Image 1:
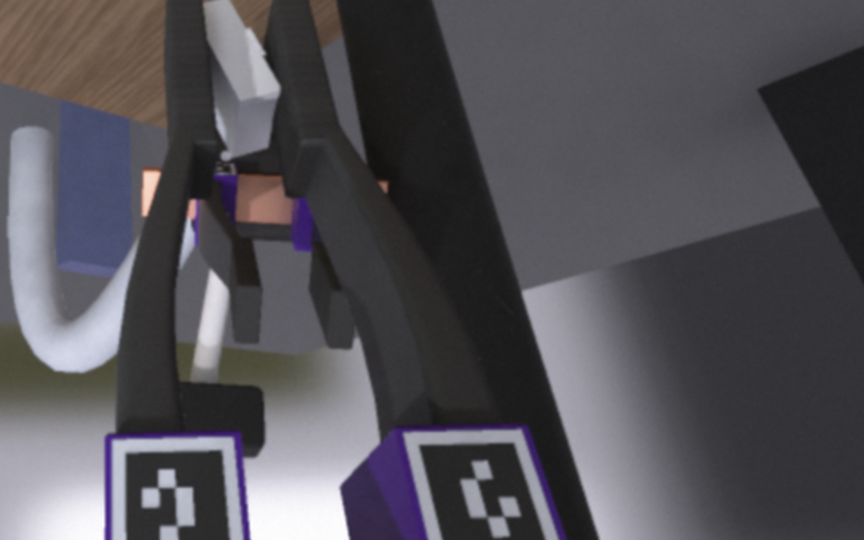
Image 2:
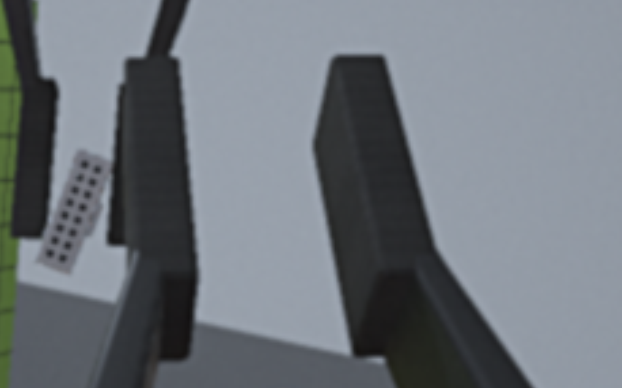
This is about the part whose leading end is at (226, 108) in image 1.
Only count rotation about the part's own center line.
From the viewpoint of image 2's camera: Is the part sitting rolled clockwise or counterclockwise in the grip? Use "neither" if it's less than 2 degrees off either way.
clockwise
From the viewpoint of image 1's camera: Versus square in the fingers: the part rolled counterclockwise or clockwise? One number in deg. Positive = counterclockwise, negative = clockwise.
+17
